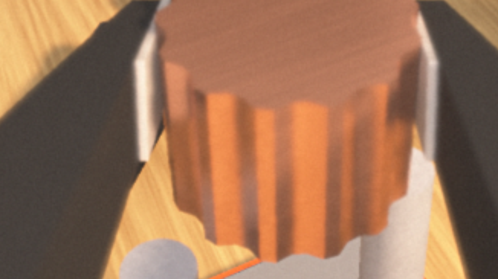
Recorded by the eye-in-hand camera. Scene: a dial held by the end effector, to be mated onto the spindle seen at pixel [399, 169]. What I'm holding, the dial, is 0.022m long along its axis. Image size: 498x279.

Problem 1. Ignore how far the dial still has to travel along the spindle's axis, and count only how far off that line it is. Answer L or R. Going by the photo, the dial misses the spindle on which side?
L

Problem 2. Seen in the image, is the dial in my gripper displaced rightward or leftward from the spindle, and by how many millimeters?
Leftward, 13.2 mm

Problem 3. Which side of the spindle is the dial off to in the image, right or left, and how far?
Left, 13.2 mm

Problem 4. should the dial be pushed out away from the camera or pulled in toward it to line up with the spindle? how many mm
pushed out away from the camera, 2.0 mm

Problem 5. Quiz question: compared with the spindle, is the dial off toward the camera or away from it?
Toward it

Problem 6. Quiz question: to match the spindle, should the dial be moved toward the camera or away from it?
Away from it
